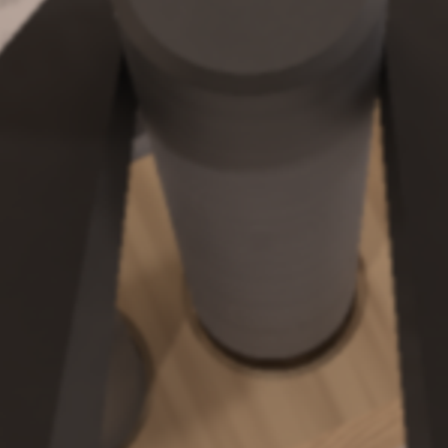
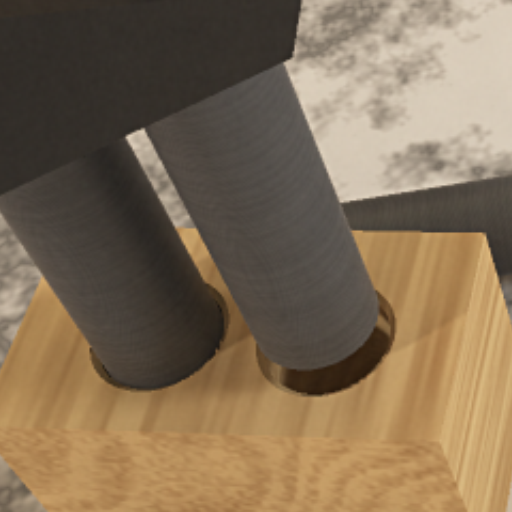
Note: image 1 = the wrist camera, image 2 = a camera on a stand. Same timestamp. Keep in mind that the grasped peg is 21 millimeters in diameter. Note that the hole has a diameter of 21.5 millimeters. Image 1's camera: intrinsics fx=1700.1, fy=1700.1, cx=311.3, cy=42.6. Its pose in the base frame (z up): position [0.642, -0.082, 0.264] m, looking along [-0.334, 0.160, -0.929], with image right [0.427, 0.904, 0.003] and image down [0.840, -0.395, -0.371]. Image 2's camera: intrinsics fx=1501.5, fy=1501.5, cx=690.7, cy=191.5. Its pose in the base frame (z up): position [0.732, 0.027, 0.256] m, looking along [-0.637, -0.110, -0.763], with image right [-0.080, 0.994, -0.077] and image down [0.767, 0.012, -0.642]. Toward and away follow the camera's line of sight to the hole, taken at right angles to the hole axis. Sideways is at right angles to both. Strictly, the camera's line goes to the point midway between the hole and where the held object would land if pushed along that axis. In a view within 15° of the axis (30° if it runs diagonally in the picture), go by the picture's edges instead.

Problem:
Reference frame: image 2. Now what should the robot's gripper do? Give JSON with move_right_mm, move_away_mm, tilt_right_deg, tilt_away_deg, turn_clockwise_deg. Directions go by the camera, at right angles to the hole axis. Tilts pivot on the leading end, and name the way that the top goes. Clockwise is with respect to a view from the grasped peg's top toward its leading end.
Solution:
{"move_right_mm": 0.0, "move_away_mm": -0.2, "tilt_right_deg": 0, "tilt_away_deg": 0, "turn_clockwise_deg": 0}
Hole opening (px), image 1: (274, 286)
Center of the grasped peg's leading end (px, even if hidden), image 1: (272, 277)
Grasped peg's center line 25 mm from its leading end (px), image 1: (268, 223)
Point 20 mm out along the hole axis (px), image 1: (271, 246)
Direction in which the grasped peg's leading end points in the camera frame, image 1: [0.00, 0.37, 0.93]
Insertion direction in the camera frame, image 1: [0.00, 0.37, 0.93]
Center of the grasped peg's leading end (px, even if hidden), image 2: (318, 321)
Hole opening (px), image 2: (326, 336)
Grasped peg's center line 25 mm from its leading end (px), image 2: (276, 229)
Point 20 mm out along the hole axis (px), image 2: (293, 266)
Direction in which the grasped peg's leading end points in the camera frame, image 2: [0.08, 0.64, 0.76]
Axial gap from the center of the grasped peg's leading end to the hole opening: 4.3 mm
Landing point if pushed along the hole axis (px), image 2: (325, 336)
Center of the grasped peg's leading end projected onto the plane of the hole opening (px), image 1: (272, 285)
